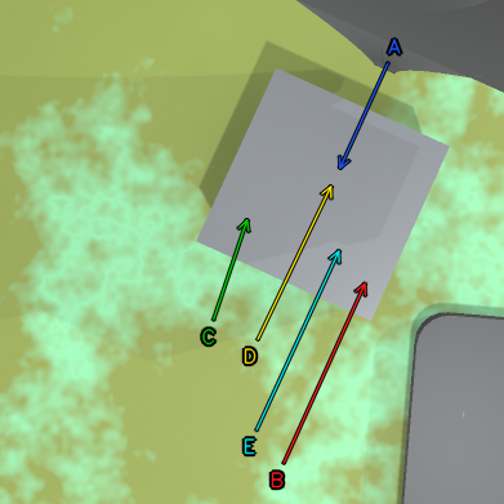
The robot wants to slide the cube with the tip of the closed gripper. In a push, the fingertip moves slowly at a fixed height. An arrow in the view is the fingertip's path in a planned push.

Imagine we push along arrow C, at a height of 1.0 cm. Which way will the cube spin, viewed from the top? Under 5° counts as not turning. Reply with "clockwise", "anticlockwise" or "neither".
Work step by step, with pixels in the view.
The push goes from (213, 319) to (247, 220).
In the view, it goes mostly up.
The center of mass is at (326, 197).
The push's line passes left of the center of mass.
Pushing up, left of the center of mass, turns it clockwise.
Answer: clockwise
